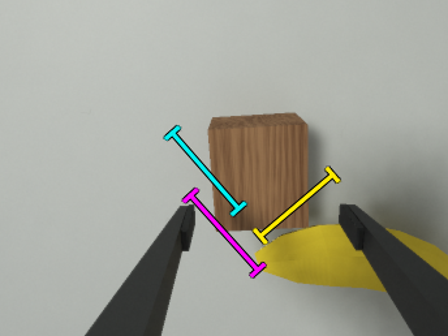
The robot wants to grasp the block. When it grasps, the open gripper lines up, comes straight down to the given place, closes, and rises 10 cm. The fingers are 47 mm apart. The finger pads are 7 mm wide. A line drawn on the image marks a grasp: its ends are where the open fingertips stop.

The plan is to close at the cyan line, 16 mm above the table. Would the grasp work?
No
